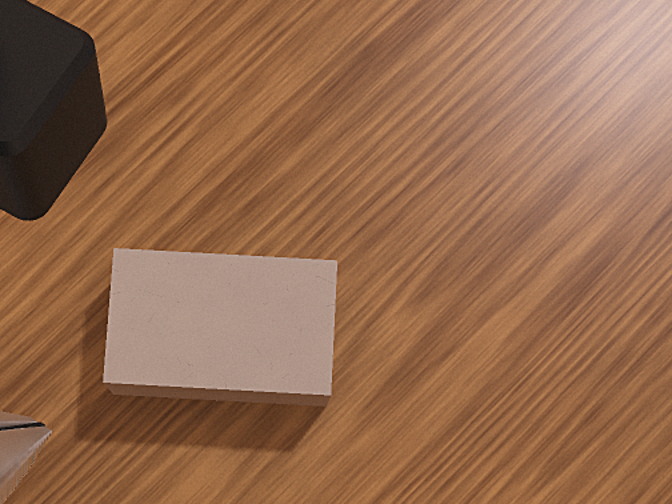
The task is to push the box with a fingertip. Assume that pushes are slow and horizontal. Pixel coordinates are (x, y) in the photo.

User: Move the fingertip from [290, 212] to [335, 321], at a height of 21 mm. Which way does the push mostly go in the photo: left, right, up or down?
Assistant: down

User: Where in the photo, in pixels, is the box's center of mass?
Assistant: [222, 329]

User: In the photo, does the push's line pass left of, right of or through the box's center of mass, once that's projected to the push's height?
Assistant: Right of it

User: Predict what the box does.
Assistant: It slides, and turns clockwise by about 30° (seen from above).
